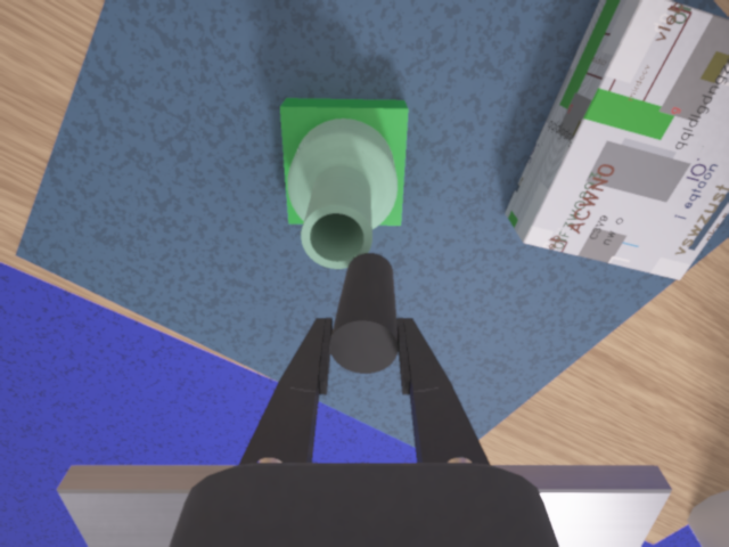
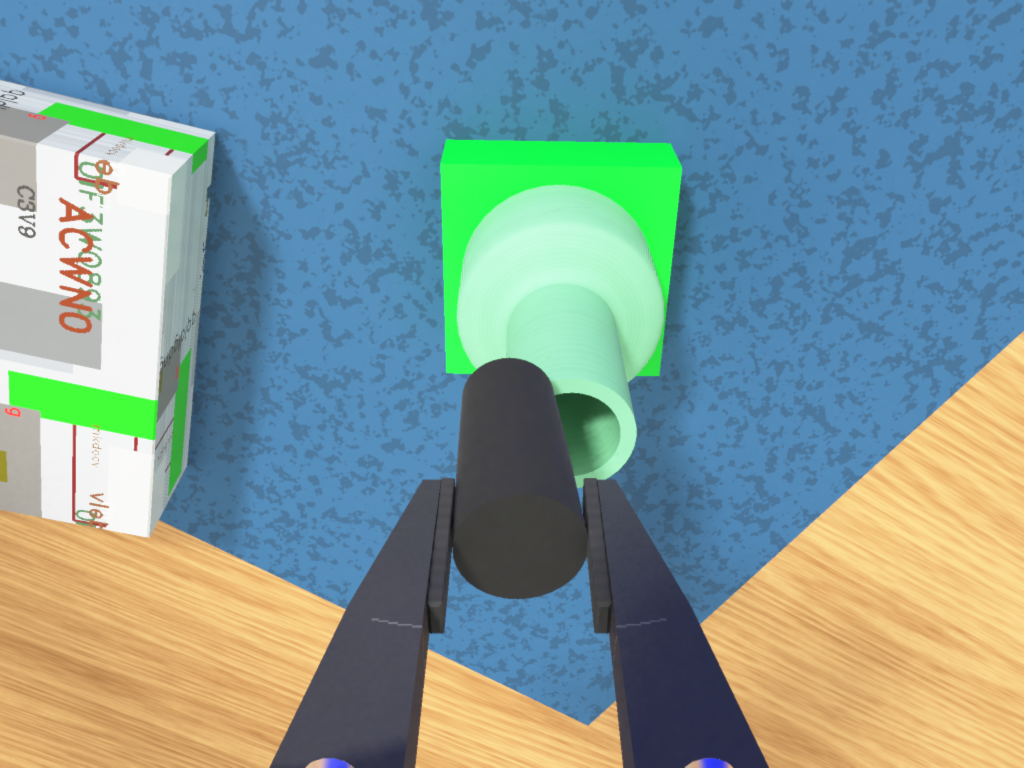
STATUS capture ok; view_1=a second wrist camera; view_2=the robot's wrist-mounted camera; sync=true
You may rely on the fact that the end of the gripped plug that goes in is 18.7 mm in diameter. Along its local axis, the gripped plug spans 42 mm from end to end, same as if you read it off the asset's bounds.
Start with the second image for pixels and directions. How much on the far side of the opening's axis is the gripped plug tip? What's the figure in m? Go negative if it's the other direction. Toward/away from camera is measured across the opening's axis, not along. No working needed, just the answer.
-0.012
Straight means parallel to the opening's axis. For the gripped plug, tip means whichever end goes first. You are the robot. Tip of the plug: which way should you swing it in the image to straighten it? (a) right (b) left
a
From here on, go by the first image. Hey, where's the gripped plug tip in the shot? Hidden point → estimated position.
(370, 273)
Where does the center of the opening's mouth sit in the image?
(336, 238)
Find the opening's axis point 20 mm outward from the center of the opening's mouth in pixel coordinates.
(333, 266)
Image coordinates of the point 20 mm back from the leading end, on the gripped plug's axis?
(367, 304)
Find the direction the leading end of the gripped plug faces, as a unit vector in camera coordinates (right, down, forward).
[0.05, -0.52, 0.85]
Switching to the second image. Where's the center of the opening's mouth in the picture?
(570, 435)
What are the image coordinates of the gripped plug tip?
(508, 398)
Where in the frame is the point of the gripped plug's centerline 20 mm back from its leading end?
(513, 461)
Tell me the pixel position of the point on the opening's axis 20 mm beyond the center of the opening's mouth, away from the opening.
(575, 499)
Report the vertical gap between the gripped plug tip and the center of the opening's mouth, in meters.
0.005 m
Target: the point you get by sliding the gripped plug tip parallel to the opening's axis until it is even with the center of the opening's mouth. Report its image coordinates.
(508, 384)
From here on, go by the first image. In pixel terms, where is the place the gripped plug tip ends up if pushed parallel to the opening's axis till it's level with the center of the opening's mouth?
(369, 266)
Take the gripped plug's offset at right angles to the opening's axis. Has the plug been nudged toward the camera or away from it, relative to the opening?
Away from it
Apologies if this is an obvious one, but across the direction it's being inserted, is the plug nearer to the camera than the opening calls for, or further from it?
further
